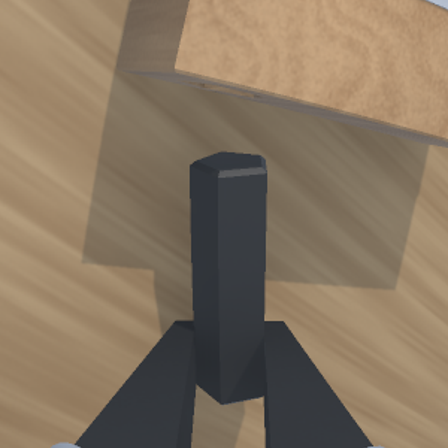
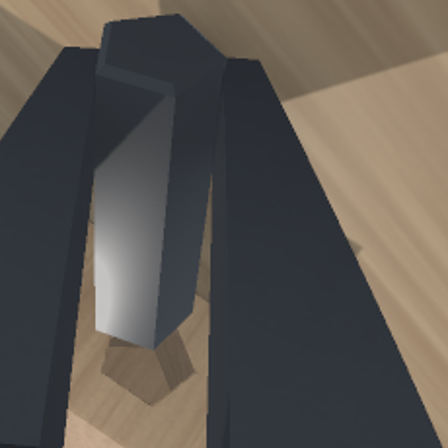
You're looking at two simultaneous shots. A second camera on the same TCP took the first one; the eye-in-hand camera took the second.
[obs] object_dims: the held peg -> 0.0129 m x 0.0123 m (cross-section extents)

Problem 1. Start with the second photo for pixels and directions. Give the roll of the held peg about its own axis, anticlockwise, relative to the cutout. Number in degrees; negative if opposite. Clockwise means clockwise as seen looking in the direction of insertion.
8

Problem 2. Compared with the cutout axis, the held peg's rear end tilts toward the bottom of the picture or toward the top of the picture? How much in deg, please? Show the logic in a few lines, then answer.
Tip at (140, 311)
30 mm back along its center line: (150, 146)
If it were straight, that would be at (203, 210)
The difference has a component of 65.1 px toward the top of the picture
At about 8.45 px/mm, that's 65.1 / 8.45 = 7.7 mm
Its rear end leans asin(7.7 / 30) = 15° that way, so its tip points toward the bottom of the picture
So: up, 15 degrees

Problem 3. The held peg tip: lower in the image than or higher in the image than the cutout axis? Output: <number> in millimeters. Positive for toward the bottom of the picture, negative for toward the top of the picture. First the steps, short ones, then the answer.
Tip at (140, 311), cutout at (148, 356)
Gap along the axis ≈ 10.7 mm
Pushed straight in, it lands at (124, 337)
Its miss has a component of 17.2 px toward the top of the picture
Scale that way ≈ 6.71 px/mm
Offset = 17.2 / 6.71 = 2.6 mm
So: -2.6

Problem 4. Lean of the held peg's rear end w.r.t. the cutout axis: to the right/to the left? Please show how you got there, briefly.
Tip at (140, 311)
30 mm back along its center line: (150, 146)
If it were straight, that would be at (203, 210)
The difference has a component of 48.9 px to the left
At about 9.43 px/mm, that's 48.9 / 9.43 = 5.2 mm
Its rear end leans asin(5.2 / 30) = 10° that way, so its tip points to the right
So: left
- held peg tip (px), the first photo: (231, 160)
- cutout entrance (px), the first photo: (222, 89)
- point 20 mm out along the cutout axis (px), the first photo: (196, 214)
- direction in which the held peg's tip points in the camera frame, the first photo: [0.03, -0.94, -0.34]
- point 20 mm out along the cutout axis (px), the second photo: (185, 307)
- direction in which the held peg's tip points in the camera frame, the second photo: [-0.05, 0.67, 0.74]
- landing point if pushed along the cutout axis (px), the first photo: (245, 95)
